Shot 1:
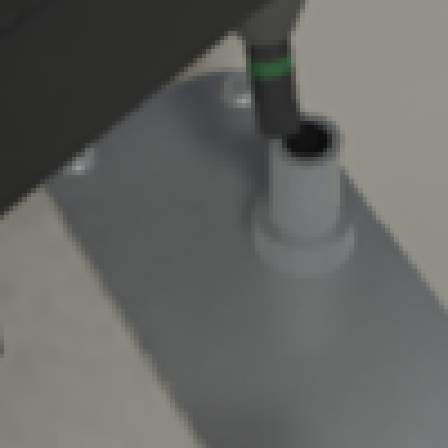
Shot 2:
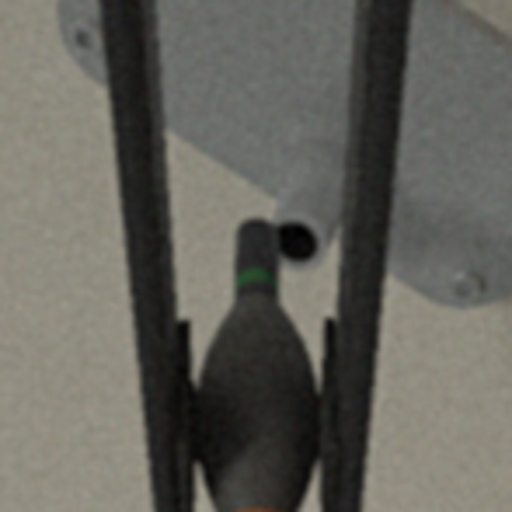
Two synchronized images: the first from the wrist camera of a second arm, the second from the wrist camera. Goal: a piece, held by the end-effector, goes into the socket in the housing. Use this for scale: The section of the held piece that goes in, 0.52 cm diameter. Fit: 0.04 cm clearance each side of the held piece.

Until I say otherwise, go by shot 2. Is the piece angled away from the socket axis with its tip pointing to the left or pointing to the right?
Left
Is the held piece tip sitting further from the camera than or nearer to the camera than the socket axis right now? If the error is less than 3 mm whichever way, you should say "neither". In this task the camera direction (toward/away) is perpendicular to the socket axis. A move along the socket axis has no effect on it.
Nearer
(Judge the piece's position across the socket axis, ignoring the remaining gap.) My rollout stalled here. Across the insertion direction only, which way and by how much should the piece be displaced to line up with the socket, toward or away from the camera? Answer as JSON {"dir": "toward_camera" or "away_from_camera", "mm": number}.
{"dir": "away_from_camera", "mm": 7.6}
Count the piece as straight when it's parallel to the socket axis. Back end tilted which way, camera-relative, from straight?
Away from the camera.
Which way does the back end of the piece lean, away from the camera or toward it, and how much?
Away from the camera, 5 degrees.
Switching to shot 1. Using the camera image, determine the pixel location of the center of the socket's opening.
[306, 139]
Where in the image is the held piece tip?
[278, 127]
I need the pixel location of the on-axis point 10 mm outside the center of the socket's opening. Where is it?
[308, 83]
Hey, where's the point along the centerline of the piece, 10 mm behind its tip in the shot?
[268, 50]
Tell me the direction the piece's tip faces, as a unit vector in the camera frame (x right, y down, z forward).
[0.15, 0.83, 0.54]
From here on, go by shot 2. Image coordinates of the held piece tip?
[256, 232]
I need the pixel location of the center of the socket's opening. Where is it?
[295, 242]
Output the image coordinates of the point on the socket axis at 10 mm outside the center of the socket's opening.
[275, 289]
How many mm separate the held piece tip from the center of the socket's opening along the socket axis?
12.1 mm
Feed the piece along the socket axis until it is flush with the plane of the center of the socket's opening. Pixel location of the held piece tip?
[283, 175]
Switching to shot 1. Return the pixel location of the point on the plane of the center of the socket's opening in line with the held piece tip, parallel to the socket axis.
[278, 194]
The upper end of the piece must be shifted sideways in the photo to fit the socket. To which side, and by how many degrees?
Right, 7°
